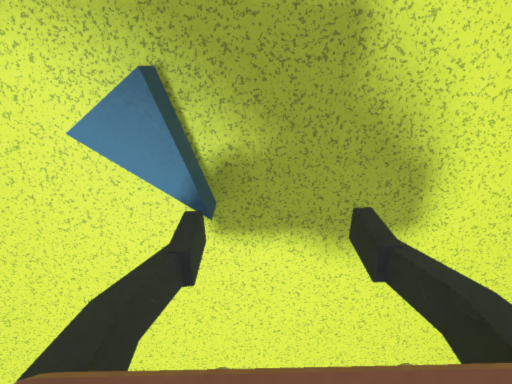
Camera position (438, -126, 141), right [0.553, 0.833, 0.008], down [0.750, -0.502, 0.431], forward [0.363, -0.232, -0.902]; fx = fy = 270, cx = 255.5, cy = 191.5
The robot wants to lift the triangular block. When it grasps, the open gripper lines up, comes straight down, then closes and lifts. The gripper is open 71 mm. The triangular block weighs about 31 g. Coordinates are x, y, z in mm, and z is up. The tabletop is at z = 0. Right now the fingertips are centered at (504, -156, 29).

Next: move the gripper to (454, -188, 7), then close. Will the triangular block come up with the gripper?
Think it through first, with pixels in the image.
Open fingertips: (105, 164) and (240, 161)
Their height above the table: 7 mm
Way in: clear.
The fingers overlap it by 13 mm from their tips.
Width at the pads: 35 mm
Once gripped, the pads press on it about 20° from head-on.
Weight: about 31 g
Center of mass: (149, 141), 13 mm horizontally from the middle of where it's gripped
The pads can hold that.
Answer: Yes.

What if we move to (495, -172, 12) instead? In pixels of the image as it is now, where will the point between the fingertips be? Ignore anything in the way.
(241, 211)

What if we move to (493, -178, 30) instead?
(228, 230)

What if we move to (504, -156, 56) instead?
(282, 260)

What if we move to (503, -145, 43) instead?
(300, 228)

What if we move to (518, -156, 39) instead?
(294, 256)

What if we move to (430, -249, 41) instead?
(7, 220)
